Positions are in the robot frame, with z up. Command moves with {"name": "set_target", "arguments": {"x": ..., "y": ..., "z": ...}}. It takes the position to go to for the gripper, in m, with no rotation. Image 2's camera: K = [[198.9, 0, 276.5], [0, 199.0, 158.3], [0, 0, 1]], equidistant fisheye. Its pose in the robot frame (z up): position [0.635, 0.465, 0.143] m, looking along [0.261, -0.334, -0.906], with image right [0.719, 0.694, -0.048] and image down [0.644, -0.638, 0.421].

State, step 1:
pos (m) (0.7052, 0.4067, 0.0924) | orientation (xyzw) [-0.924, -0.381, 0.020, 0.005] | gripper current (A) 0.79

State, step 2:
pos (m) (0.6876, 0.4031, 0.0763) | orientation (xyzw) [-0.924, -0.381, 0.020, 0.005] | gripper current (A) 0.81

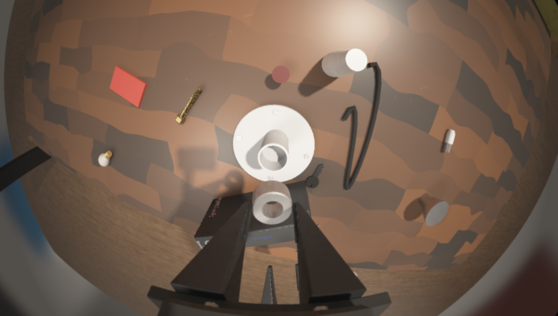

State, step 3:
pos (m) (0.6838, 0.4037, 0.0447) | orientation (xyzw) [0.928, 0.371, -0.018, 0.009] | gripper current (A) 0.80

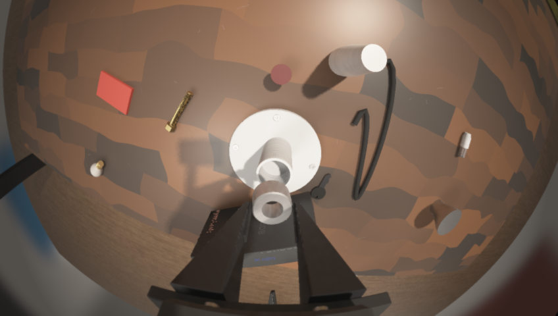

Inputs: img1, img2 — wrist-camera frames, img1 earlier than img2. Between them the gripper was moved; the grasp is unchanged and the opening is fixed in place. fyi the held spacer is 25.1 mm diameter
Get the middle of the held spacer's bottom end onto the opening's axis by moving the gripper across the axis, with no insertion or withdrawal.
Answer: {"name": "set_target", "arguments": {"x": 0.6878, "y": 0.3991, "z": 0.0447}}
